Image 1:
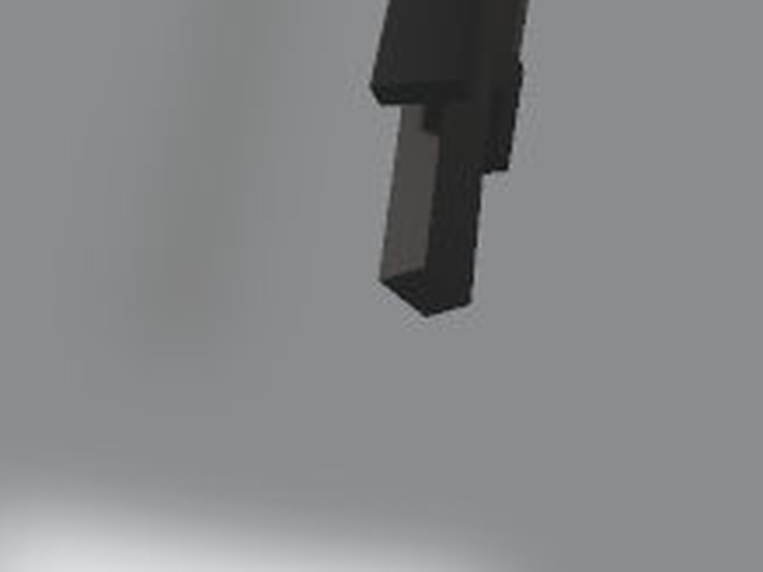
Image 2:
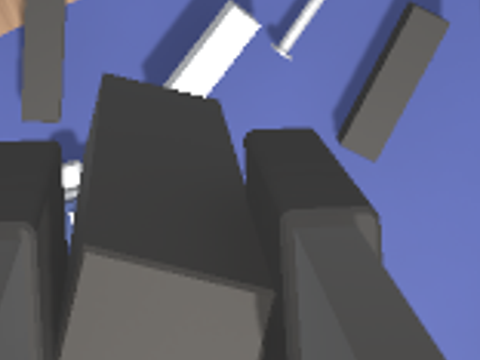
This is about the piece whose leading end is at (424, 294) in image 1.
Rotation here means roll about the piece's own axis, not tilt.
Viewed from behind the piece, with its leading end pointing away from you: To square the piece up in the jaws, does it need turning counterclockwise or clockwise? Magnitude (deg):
16 degrees counterclockwise
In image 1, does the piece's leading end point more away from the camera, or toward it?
toward
